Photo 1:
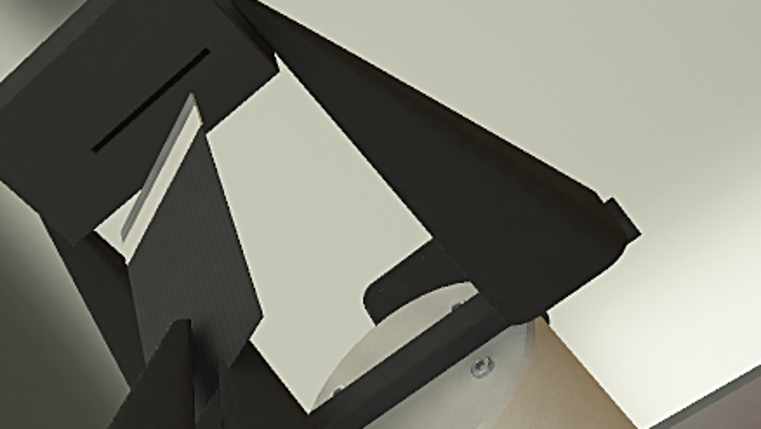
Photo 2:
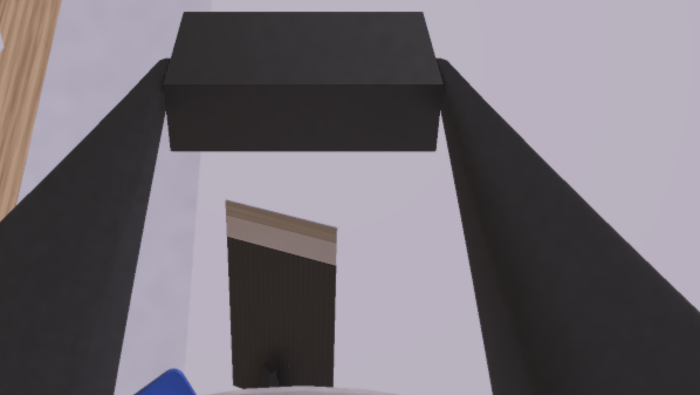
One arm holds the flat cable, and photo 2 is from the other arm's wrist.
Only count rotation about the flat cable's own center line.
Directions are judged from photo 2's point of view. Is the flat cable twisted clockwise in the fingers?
no
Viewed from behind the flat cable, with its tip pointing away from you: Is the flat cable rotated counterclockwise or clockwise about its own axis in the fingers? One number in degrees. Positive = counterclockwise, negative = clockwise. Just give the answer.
-29
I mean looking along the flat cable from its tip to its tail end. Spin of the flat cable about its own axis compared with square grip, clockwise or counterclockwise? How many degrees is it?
counterclockwise, 29°
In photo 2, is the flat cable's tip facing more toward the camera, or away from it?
toward
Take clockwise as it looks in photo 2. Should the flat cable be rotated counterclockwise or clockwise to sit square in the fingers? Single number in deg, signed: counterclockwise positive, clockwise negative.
-29
